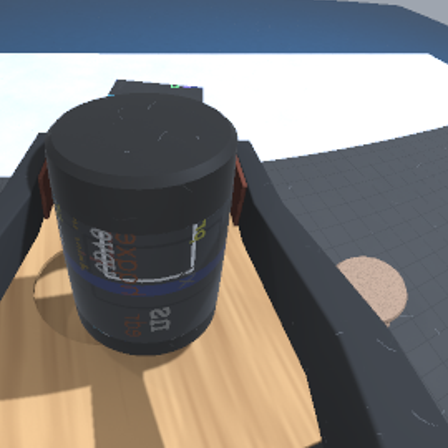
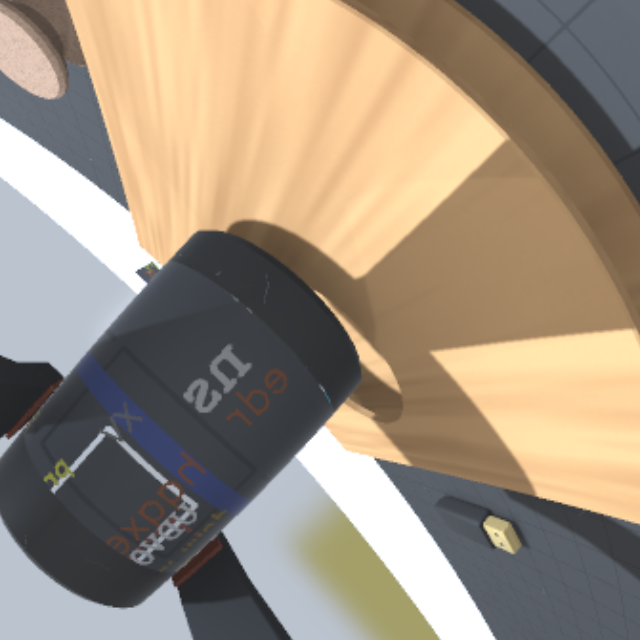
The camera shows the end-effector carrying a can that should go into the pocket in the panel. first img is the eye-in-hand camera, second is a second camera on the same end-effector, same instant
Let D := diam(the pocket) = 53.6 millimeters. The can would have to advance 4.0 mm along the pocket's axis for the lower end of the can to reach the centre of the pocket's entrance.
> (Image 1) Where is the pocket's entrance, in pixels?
[99, 288]
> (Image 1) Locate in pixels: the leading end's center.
[146, 301]
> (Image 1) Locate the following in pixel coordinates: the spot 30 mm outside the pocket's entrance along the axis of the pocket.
[95, 241]
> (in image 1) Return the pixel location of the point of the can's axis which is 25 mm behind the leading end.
[144, 259]
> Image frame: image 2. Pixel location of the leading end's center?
[280, 304]
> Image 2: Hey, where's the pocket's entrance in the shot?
[324, 350]
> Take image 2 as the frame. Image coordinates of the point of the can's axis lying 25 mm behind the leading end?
[211, 380]
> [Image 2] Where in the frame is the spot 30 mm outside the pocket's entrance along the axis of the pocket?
[248, 430]
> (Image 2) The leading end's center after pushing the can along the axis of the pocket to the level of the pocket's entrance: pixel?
[291, 293]
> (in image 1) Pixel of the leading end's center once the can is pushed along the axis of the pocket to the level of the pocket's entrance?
[146, 306]
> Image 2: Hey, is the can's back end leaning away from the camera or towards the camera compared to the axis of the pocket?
Away
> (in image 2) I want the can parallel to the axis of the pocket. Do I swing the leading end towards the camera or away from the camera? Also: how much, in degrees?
Away, 5°
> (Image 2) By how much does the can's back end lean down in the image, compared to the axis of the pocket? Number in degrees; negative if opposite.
+2
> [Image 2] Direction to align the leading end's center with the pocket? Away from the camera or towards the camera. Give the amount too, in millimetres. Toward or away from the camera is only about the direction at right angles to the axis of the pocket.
Away, 12.8 mm
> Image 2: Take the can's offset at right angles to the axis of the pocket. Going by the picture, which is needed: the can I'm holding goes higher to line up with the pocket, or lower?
lower
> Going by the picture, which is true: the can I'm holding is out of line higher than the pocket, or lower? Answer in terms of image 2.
higher
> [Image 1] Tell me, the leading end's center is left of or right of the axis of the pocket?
Right
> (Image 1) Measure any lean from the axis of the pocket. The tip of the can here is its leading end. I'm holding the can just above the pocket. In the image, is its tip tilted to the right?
Yes
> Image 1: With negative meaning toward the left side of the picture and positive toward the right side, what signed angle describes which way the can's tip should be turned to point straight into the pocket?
-3°
